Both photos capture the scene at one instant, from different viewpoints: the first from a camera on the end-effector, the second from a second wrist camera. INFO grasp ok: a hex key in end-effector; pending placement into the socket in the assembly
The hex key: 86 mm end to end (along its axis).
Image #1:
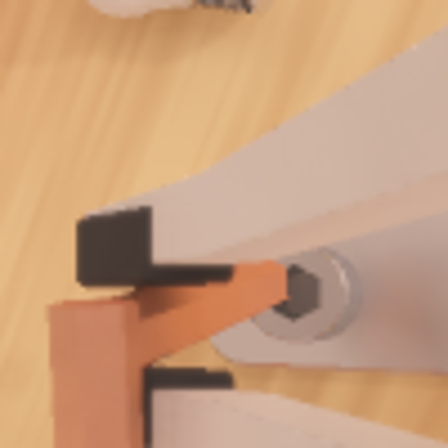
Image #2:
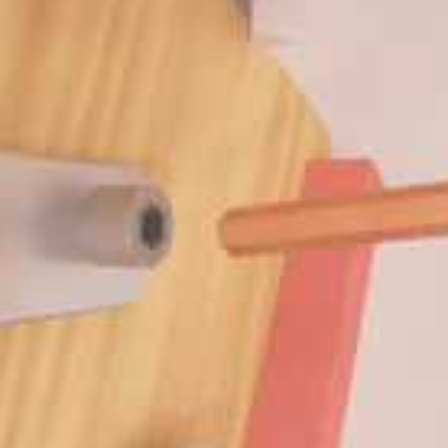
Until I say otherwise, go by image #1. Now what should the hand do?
Swing the hex key's back end 3.0° to the left and 6.8° toward the top of the picture, pivoting on its tip. Move the hex key 0.1 cm to the right and 0.1 cm toward the bottom of the picture. Then slide it straight in.
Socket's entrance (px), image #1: [293, 293]
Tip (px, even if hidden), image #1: [260, 283]
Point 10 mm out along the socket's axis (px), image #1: [278, 291]
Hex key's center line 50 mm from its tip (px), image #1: [174, 316]
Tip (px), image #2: [227, 233]
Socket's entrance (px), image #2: [152, 226]
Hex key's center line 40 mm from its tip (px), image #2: [413, 212]
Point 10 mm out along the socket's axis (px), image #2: [193, 227]
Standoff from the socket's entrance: 1.8 cm
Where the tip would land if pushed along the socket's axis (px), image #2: [154, 232]
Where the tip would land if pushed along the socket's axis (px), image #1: [288, 285]
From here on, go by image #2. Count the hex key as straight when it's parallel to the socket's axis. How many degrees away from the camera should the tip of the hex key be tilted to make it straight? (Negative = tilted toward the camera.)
-3.3°
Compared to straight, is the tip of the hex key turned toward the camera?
No
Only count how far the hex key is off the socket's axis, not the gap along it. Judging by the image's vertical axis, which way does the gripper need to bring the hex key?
Up
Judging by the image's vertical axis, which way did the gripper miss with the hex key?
Down
